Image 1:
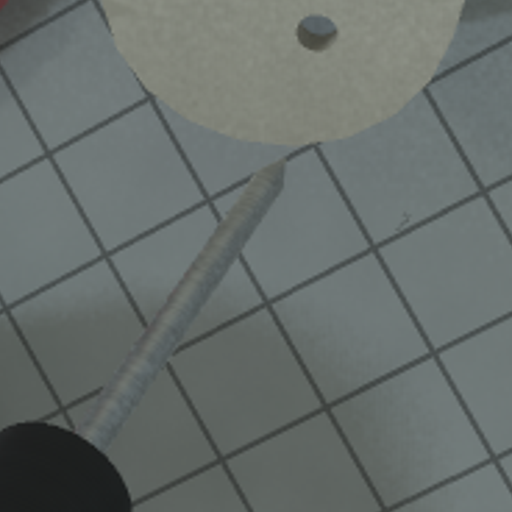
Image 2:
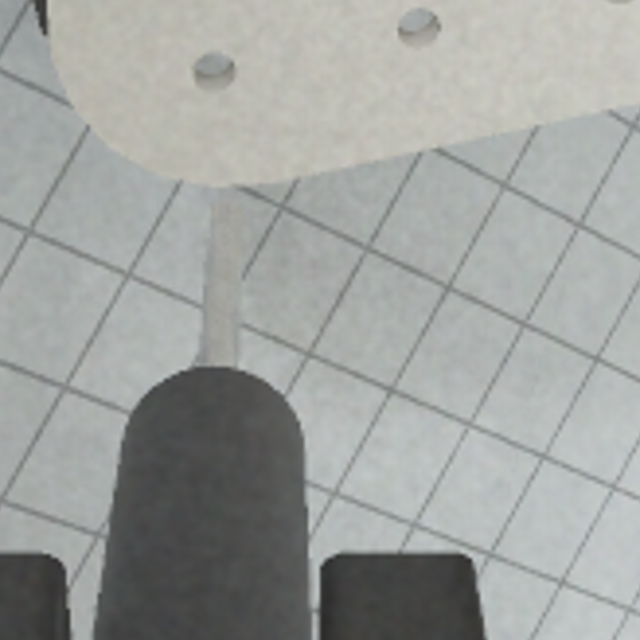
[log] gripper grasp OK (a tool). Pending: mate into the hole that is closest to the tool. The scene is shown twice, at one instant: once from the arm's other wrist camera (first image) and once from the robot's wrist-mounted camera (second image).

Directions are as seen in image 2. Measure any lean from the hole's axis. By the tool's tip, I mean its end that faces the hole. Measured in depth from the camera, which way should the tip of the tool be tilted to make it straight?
Toward the camera

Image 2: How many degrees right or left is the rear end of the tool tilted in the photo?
3° left.
